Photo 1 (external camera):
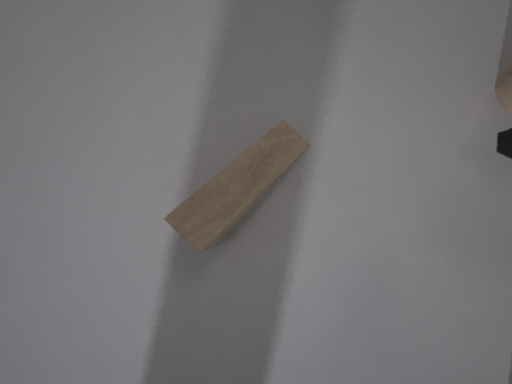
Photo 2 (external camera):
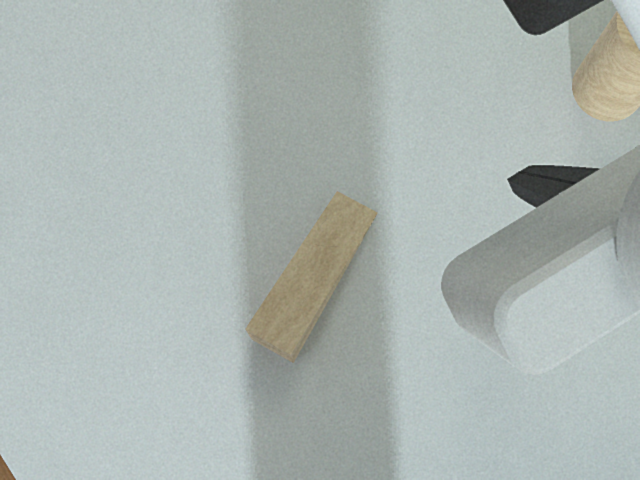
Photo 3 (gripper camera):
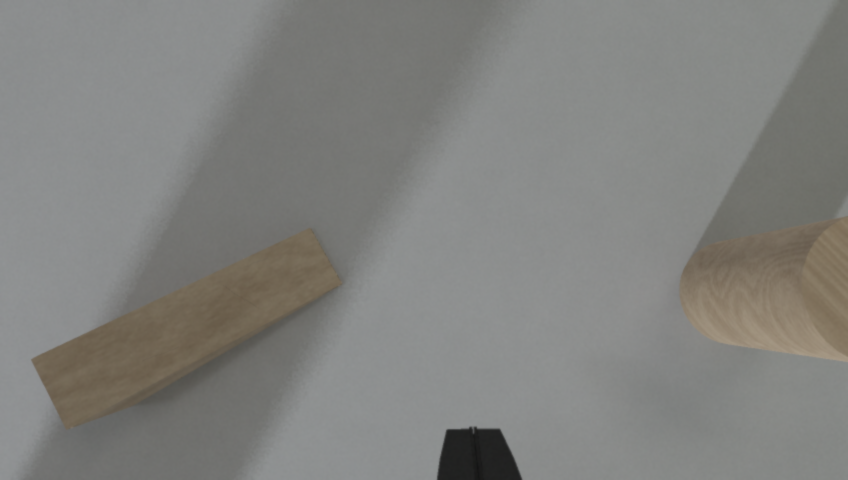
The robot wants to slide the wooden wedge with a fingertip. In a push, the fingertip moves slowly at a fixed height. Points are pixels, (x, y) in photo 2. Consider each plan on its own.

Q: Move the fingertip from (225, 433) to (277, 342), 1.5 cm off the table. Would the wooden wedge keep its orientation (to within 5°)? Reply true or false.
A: true

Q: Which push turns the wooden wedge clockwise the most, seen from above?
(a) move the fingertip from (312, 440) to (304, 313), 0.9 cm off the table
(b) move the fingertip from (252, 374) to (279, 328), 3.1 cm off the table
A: (a)

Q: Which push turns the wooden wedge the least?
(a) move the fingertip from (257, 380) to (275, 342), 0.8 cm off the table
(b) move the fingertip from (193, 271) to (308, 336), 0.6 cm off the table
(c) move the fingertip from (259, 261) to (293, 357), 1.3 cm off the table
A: (a)

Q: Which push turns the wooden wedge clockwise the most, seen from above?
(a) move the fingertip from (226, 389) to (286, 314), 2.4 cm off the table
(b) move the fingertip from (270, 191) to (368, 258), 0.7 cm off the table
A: (b)

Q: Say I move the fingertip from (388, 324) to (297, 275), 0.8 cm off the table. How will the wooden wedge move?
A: It slides, and turns counterclockwise by about 30° (seen from above).

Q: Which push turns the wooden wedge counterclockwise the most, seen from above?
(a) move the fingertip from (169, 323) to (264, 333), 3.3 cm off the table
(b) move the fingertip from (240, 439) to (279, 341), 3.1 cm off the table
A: (a)

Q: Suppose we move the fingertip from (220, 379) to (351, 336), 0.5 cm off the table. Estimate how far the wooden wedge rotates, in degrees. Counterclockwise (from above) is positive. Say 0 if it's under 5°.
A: 36
